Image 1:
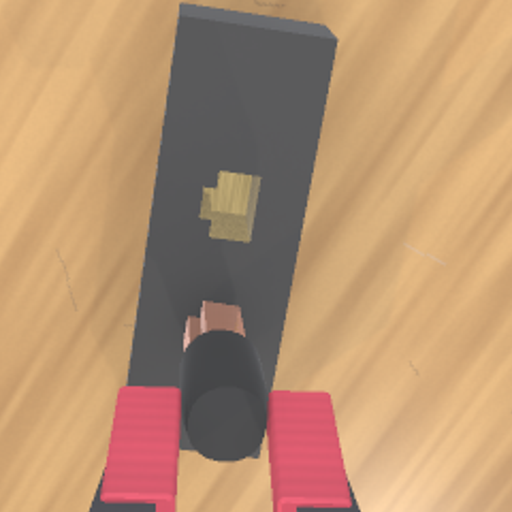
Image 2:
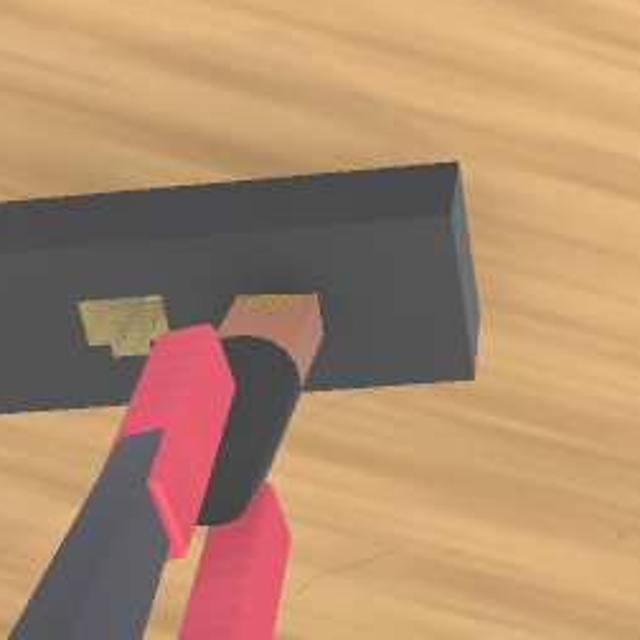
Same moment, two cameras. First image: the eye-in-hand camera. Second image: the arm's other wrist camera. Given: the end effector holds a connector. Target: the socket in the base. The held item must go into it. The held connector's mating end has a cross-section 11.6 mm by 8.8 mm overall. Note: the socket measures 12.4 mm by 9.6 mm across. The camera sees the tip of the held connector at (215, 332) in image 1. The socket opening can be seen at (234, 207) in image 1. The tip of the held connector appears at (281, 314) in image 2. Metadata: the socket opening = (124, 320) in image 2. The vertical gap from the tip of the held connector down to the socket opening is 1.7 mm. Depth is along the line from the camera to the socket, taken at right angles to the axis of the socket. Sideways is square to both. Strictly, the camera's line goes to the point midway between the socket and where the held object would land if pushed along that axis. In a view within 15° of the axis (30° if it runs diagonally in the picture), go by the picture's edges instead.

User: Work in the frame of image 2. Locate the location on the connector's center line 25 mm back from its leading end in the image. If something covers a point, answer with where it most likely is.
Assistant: (227, 425)
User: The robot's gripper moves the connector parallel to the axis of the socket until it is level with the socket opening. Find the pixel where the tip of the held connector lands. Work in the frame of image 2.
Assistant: (283, 307)
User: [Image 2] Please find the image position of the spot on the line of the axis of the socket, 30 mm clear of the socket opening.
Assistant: (44, 458)
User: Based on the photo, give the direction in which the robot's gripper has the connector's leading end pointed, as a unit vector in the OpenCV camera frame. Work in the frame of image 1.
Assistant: [-0.07, -0.25, 0.97]
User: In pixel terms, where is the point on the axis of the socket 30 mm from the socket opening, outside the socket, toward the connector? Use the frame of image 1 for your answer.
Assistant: (243, 271)
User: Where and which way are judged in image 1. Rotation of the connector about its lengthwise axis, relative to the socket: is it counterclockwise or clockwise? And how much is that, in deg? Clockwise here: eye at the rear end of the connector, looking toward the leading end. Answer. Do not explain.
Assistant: clockwise, 1 degree
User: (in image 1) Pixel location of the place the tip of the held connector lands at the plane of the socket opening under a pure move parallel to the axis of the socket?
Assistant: (215, 328)
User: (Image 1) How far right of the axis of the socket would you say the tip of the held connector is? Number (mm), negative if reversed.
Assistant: -5
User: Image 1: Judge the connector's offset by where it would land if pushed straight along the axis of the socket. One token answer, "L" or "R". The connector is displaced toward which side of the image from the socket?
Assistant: L
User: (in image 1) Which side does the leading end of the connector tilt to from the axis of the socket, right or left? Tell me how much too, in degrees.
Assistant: left, 2 degrees
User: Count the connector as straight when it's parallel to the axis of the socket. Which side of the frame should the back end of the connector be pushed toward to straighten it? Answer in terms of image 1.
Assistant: Left
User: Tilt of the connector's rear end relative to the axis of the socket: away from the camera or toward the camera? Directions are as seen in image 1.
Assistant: toward
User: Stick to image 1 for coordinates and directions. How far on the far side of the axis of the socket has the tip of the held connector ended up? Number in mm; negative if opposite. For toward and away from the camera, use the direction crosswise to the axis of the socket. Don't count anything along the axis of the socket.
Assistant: 23
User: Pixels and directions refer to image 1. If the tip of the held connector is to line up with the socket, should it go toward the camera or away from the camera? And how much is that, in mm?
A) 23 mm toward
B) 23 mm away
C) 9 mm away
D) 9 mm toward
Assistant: A
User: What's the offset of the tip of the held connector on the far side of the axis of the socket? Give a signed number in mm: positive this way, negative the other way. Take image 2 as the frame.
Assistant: -13
